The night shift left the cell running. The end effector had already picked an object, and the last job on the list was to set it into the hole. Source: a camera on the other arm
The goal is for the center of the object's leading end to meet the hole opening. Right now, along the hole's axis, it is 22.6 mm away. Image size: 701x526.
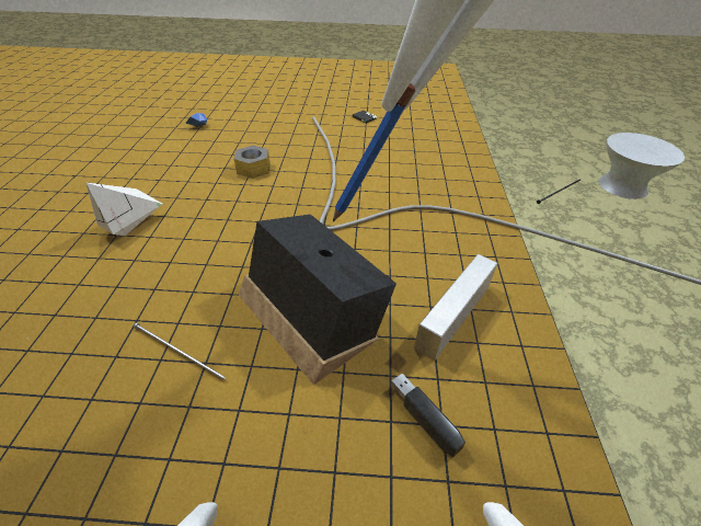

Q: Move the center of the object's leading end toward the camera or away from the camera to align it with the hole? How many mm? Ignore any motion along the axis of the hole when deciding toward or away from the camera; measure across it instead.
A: 2.0 mm away
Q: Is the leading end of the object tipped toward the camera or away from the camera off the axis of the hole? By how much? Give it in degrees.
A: 15 deg away
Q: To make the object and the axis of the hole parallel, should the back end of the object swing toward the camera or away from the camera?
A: Away
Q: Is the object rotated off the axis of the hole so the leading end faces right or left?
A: Left
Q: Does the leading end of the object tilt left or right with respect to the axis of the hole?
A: Left
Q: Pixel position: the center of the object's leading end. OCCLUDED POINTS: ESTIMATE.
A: (333, 221)
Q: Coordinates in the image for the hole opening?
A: (326, 252)
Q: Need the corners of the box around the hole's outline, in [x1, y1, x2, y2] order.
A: [319, 248, 332, 256]
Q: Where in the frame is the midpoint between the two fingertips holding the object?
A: (393, 108)
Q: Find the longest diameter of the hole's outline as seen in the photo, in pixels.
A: 14
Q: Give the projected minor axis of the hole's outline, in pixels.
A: 7
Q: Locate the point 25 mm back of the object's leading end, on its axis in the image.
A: (350, 190)
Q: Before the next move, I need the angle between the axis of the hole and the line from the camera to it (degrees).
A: 60
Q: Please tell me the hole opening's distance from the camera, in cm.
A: 24.6 cm
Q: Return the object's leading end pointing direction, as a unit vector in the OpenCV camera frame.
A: [-0.41, 0.60, 0.68]
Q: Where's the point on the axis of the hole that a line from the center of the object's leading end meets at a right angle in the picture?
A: (334, 220)
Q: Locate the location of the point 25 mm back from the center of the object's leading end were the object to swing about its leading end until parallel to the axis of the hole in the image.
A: (343, 181)
